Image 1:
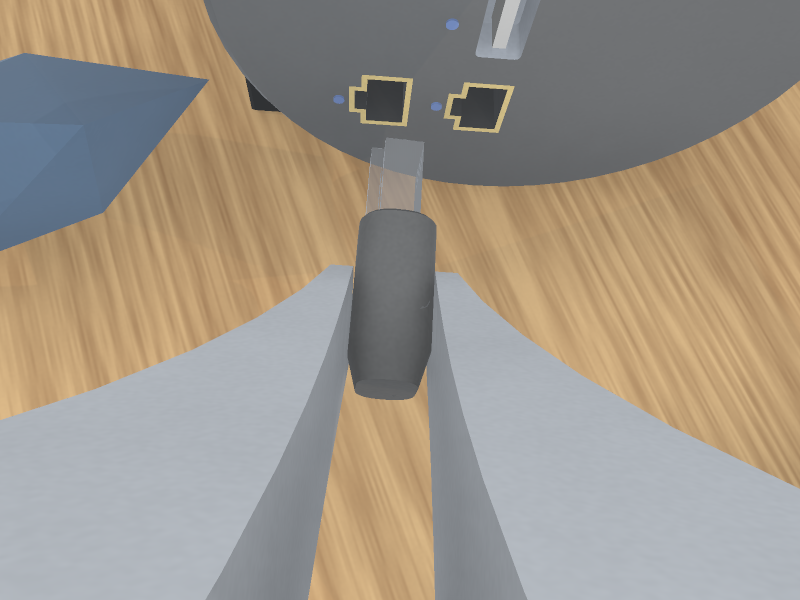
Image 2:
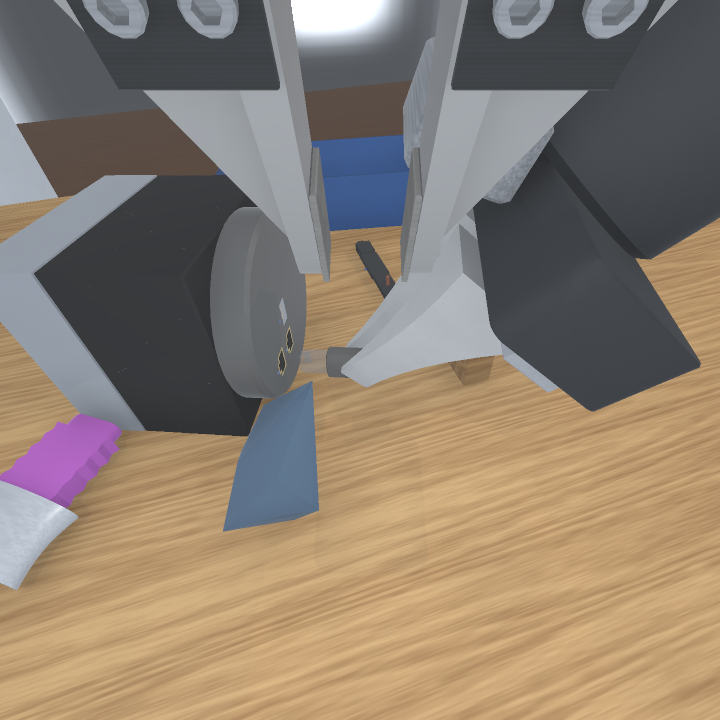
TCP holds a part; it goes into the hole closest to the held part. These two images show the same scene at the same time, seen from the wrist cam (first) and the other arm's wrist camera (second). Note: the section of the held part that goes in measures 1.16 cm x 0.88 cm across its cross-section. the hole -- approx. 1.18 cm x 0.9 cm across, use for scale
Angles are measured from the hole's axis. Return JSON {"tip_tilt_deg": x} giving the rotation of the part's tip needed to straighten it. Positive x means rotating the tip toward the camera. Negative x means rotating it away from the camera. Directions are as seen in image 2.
{"tip_tilt_deg": 1.8}

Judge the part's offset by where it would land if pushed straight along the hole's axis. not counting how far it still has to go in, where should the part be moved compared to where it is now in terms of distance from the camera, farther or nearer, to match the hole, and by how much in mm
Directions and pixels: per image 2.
nearer, 4 mm

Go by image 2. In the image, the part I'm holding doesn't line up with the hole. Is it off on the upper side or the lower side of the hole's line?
upper

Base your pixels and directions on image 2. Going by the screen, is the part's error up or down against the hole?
The error is up on the screen.
